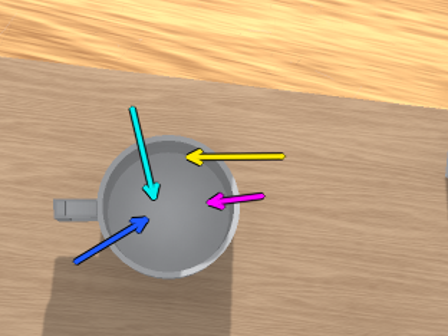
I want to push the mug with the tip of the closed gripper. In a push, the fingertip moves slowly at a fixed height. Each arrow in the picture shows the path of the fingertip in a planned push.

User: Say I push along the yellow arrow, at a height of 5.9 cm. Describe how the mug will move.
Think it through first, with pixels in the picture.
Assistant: The push goes from [282, 156] to [188, 157].
In the picture, it goes mostly left.
The center of mass is at [159, 210].
The push's line passes above the center of mass.
Pushing left, above the center of mass, turns it counterclockwise.
Answer: It slides, and turns counterclockwise by about 20° (seen from above).
